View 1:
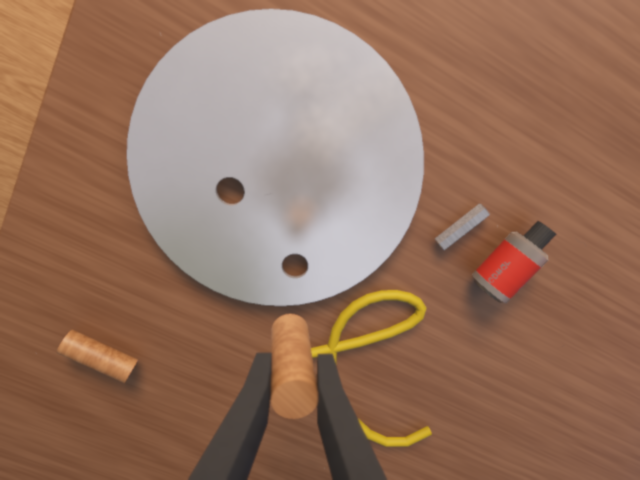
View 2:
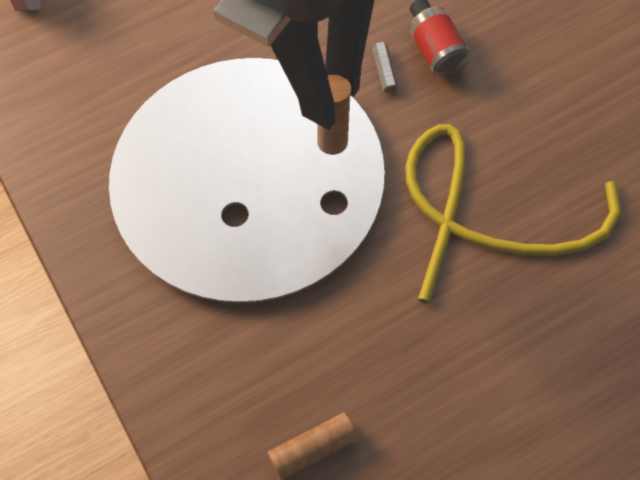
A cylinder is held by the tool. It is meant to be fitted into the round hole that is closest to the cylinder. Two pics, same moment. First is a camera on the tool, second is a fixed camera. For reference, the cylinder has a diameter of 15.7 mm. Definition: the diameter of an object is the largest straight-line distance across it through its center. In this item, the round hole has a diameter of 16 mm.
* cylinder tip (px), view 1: (289, 330)
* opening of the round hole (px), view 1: (295, 266)
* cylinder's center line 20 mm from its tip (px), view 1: (291, 357)
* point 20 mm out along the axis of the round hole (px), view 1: (294, 280)
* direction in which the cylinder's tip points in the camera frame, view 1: [-0.11, -0.33, 0.94]
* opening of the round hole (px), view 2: (334, 202)
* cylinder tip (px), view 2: (332, 142)
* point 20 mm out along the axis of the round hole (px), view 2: (333, 186)
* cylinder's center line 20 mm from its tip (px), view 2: (333, 118)
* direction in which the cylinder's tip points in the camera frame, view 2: [0.00, 0.49, 0.87]
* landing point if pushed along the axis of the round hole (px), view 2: (334, 203)
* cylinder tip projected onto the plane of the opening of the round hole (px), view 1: (294, 267)
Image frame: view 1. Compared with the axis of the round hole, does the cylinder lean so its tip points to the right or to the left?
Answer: left
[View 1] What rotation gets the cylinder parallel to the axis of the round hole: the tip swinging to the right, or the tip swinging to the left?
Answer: right
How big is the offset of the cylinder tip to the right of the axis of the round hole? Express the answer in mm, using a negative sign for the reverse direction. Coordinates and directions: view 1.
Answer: -0.3
